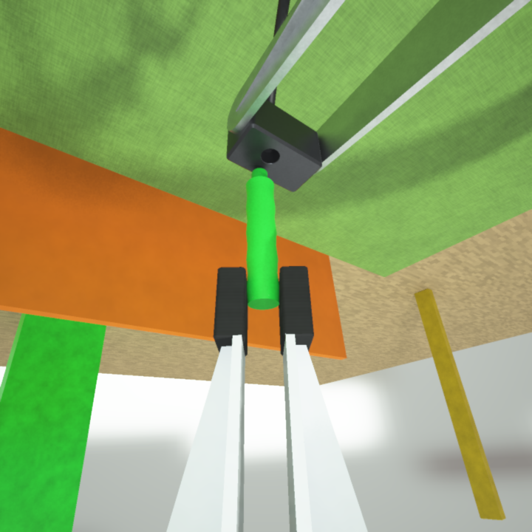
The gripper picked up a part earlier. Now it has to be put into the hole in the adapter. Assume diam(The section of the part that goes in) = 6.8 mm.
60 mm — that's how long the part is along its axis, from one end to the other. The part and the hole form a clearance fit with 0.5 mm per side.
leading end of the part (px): [259, 173]
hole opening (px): [270, 156]
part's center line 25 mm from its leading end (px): [261, 221]
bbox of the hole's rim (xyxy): [260, 149, 279, 163]
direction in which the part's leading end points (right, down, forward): [-0.03, -0.89, 0.46]
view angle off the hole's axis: 40.7°
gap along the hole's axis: 2.4 mm
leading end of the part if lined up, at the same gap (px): [270, 160]
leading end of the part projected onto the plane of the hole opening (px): [259, 169]

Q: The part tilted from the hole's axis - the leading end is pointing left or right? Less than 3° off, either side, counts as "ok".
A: ok

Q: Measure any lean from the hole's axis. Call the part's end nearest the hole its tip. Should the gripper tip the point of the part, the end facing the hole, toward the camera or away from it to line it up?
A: Away from it

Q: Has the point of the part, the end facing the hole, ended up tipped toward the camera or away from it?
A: Toward the camera

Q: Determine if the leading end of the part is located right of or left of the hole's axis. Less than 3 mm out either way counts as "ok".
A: left

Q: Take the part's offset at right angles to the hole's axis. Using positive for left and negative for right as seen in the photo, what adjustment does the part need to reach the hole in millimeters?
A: -4.7 mm

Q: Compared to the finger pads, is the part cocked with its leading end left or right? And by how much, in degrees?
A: 0.8° left

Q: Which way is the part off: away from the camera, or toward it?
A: away
